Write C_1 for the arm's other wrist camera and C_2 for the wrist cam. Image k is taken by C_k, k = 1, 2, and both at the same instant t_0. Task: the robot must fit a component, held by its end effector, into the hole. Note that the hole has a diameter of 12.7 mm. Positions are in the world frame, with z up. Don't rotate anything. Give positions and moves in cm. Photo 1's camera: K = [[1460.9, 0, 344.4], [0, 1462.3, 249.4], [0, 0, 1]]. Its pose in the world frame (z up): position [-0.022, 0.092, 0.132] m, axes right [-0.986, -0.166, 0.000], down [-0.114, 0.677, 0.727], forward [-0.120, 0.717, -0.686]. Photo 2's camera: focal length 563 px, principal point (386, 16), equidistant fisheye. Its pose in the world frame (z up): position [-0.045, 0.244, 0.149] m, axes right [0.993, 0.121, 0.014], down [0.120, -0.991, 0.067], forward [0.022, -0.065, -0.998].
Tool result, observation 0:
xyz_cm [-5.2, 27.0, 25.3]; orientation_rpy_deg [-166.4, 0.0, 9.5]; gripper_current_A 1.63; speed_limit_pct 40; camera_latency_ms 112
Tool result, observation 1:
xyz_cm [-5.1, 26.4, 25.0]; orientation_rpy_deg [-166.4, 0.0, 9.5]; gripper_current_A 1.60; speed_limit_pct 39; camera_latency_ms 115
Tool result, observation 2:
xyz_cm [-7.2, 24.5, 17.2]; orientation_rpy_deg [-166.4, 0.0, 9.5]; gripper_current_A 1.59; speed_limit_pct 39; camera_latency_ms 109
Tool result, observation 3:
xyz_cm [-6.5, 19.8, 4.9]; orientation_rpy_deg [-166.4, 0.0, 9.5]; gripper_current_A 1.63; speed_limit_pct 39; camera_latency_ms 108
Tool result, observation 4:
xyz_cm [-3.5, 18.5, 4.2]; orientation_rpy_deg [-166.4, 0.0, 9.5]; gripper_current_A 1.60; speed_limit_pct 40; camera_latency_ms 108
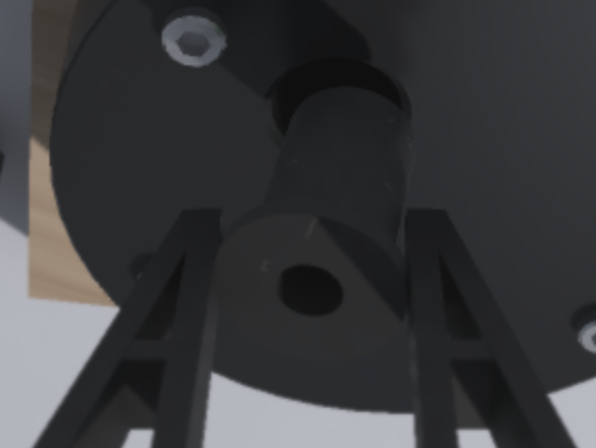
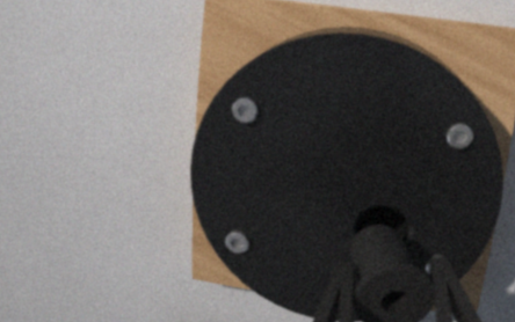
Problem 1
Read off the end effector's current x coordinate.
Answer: -3.5 cm
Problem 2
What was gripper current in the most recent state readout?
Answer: 1.60 A
